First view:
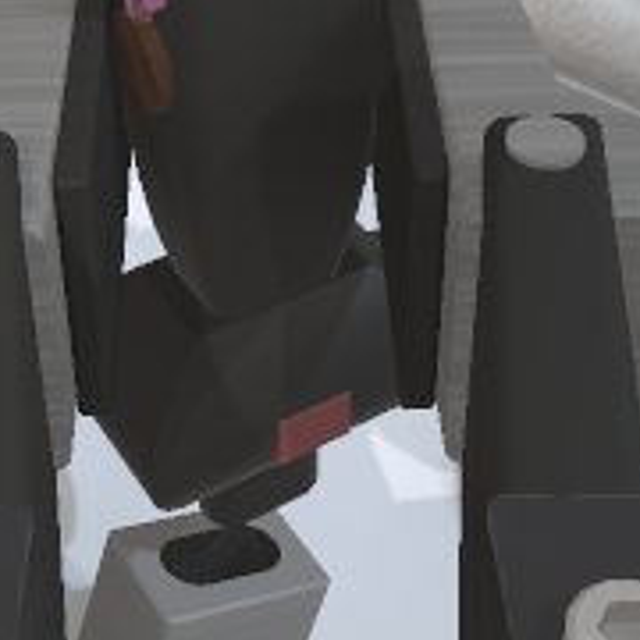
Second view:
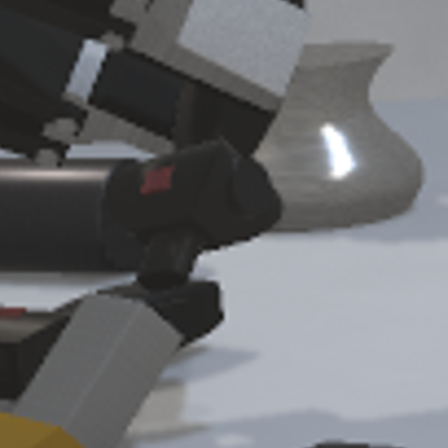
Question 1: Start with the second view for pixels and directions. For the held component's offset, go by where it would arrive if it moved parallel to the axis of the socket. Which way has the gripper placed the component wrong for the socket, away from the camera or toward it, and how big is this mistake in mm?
Toward the camera, 1.7 mm.
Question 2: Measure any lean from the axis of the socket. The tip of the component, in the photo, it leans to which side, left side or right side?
right
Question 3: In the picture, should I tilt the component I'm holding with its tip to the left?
Yes
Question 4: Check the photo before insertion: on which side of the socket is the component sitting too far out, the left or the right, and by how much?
The right, 0.8 mm
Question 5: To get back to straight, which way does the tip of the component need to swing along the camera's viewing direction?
Away from the camera
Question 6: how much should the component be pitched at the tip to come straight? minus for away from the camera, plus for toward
-16°
